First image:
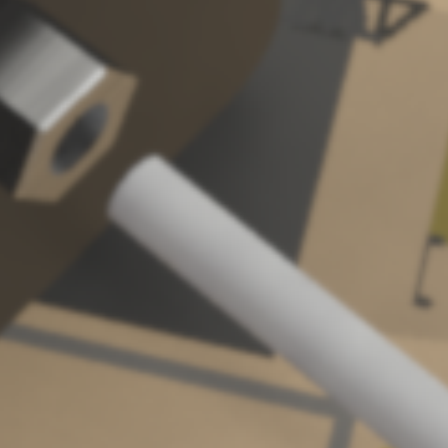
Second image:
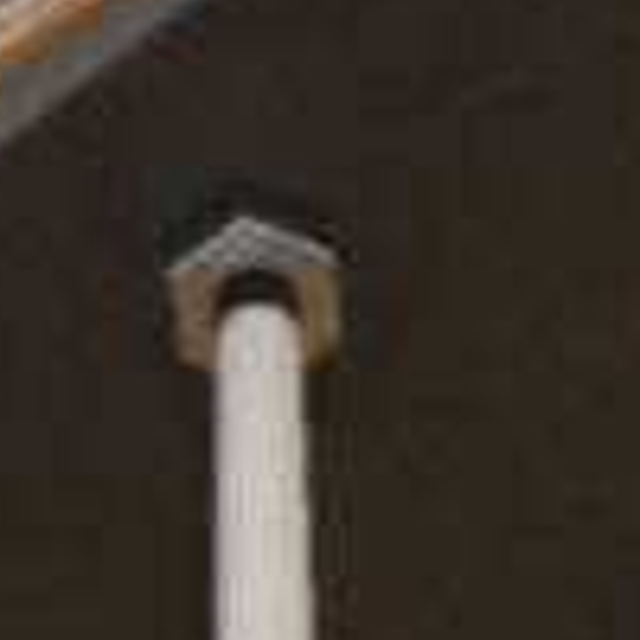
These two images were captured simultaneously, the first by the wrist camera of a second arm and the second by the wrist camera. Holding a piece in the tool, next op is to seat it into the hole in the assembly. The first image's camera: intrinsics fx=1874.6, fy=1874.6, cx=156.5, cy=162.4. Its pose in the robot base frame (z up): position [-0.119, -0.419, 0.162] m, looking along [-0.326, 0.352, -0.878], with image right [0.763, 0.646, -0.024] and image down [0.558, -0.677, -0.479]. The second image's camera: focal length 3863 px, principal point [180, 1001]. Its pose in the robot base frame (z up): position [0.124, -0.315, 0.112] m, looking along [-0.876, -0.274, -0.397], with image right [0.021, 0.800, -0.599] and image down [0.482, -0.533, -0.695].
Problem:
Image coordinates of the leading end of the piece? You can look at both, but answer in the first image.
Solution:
[134, 188]

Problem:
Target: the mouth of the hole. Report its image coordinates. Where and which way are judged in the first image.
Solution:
[79, 139]

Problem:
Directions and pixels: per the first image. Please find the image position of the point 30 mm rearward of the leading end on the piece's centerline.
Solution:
[413, 413]

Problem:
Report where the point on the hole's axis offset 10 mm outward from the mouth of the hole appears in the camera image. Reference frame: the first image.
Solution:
[168, 206]

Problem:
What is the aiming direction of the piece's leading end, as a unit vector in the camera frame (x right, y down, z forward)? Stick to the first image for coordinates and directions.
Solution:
[-0.74, -0.59, 0.34]

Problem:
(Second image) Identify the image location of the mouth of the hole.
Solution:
[255, 309]

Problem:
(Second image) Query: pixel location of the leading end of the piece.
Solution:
[259, 344]

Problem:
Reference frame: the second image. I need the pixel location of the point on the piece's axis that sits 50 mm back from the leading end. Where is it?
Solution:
[263, 605]

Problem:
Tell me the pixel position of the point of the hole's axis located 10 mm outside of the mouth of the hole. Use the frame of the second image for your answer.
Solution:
[258, 351]

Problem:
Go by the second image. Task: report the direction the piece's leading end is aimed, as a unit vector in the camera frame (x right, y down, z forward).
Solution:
[0.01, -0.50, 0.86]

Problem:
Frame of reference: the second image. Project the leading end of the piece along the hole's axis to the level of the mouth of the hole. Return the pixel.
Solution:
[256, 316]

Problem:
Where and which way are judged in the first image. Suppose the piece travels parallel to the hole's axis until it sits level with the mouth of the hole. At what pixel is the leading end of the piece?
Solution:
[77, 144]

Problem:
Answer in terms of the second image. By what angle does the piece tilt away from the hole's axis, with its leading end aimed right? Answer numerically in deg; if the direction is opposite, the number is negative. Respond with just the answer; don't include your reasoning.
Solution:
1

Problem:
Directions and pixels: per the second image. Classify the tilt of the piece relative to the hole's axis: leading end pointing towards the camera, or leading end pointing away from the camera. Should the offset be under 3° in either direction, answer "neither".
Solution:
neither

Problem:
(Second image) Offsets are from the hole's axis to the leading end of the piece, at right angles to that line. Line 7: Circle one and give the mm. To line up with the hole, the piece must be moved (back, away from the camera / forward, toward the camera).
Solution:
Forward, toward the camera, 0.7 mm

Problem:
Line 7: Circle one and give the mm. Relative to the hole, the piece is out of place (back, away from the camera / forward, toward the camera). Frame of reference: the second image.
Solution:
Back, away from the camera, 0.7 mm

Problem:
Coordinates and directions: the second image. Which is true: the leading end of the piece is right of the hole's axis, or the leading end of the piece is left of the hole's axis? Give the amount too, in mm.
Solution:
right, 0.1 mm

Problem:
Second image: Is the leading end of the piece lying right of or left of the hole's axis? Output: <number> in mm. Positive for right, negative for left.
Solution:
0.1

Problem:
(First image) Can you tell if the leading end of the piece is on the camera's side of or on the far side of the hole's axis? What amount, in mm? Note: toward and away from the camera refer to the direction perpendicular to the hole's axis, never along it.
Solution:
far side, 0.5 mm

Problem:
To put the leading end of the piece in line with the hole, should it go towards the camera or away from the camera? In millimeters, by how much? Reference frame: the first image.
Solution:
towards, 0.5 mm
